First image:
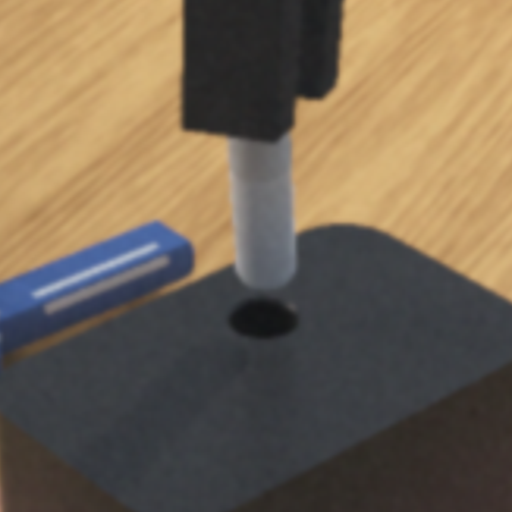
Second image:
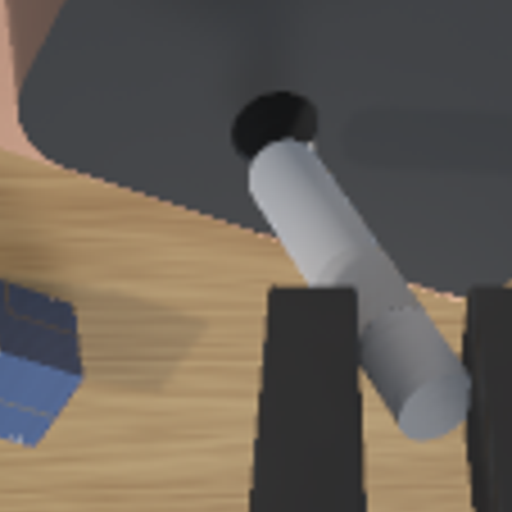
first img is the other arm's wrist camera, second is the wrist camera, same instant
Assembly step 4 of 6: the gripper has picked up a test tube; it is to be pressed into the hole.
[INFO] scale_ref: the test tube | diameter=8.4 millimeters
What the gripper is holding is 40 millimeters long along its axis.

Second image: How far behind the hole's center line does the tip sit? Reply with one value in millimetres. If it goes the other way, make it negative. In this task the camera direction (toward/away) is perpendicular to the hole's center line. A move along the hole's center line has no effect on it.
-0.3
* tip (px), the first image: (266, 271)
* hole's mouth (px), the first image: (263, 317)
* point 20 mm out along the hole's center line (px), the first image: (264, 193)
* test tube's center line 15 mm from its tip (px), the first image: (261, 189)
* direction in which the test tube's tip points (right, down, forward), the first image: [0.09, 0.67, 0.73]
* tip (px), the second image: (280, 168)
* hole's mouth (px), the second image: (276, 130)
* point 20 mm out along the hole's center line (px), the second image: (311, 243)
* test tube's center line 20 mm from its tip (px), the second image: (353, 279)
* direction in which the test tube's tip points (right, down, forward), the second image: [-0.38, -0.65, 0.66]
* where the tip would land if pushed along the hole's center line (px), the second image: (268, 130)
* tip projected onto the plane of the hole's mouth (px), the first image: (266, 314)
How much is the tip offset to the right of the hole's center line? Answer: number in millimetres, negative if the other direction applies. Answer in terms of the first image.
0.4
